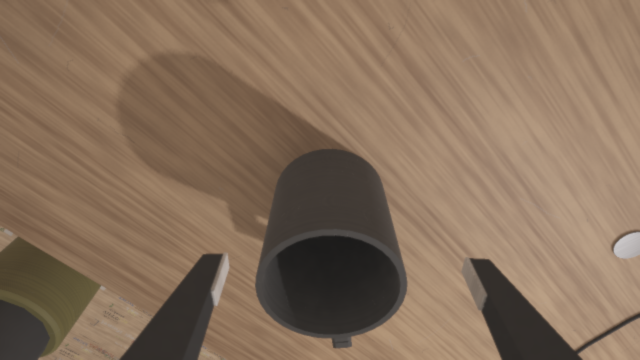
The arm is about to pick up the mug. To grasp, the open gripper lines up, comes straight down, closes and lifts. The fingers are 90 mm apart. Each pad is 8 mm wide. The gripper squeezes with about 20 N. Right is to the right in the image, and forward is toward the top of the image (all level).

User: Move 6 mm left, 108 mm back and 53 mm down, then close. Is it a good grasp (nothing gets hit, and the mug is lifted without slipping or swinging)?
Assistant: Yes

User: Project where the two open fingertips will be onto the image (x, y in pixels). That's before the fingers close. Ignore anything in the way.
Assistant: (257, 327) and (394, 330)

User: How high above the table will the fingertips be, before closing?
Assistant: 60 mm
